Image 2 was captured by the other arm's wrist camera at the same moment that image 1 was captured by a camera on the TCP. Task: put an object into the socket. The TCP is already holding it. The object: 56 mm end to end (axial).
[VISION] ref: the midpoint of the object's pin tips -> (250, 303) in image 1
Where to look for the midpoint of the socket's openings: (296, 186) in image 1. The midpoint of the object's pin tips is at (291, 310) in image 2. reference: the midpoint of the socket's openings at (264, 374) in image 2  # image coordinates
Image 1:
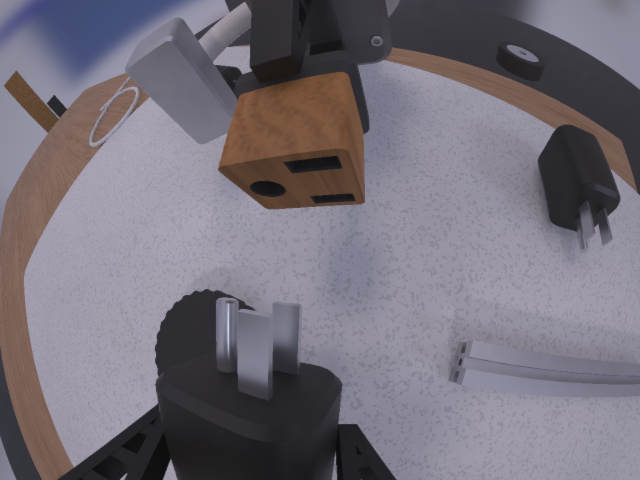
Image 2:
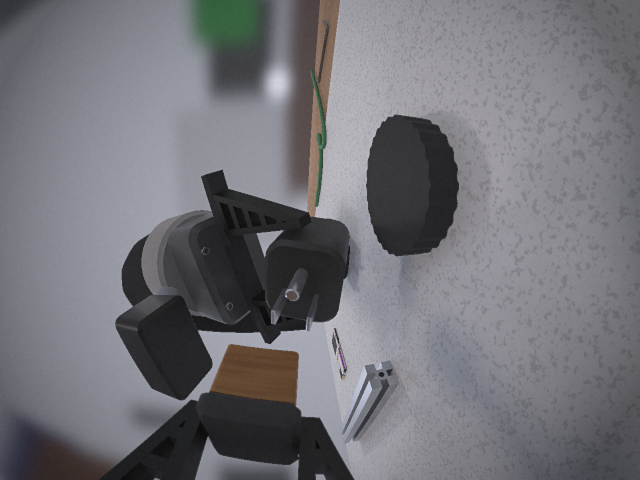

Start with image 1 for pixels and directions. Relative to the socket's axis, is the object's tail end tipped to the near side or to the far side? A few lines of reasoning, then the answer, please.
If it were straight, the object would be seen about 90° from end-on
It's seen about 100° from end-on
Its tail end leans 100 - 90 = 10° to the far side, so its leading end points to the near side
Answer: Far side
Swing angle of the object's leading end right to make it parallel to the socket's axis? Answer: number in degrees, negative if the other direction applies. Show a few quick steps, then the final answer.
Leading end at (250, 303)
30 mm back along its center line: (252, 427)
If it were straight, that would be at (246, 438)
The difference has a component of 4.9 px right
At about 4.57 px/mm, that's 4.9 / 4.57 = 1.1 mm
Its tail end leans asin(1.1 / 30) = 2° that way, so its leading end points left
Answer: 2
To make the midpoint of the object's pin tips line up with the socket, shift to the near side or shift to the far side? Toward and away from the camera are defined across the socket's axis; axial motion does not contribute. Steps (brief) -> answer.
Image 1: leading end at (250, 303), socket at (296, 186)
Image 2: leading end at (291, 310), socket at (264, 374)
Let g be the gap along the axis, d the offset away from image 1's camera, and s the offset to the right in image 1
s ≈ -6.4 mm
In image 1 it looks 23.2 mm out along the axis: 0.9 g + 0.44 d + 0.03 s = 23.2
In image 2 it looks 4.0 mm across the axis (right is positive): 0.78 d + 0.62 s = 4.0
Solving: g = 21.0 mm, d = 10.2 mm
Answer: Near side
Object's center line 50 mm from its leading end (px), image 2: (315, 253)
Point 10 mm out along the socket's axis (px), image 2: (269, 352)
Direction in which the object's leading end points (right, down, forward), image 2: [-0.15, 0.33, -0.93]
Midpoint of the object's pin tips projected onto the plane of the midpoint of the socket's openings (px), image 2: (284, 352)
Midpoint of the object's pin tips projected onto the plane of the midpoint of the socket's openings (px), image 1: (261, 203)
